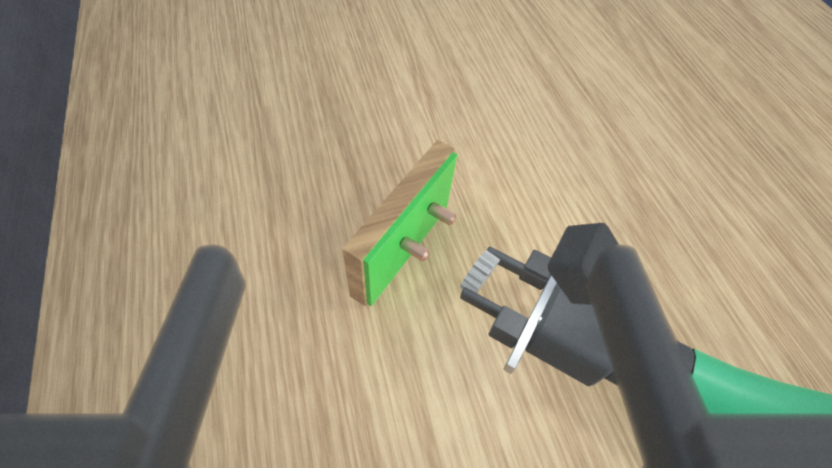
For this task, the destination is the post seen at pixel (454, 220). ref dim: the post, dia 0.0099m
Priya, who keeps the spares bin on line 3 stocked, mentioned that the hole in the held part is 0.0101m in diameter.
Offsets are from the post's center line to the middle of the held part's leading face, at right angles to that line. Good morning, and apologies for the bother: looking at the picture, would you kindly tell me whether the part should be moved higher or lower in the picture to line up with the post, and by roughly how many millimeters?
Higher, by 23.0 mm
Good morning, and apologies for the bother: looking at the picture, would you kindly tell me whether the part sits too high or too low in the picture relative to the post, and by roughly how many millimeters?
Too low, by 23.0 mm
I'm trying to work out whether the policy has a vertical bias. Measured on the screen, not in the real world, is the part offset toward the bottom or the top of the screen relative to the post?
Bottom
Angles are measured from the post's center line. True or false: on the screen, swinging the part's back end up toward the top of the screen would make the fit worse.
False
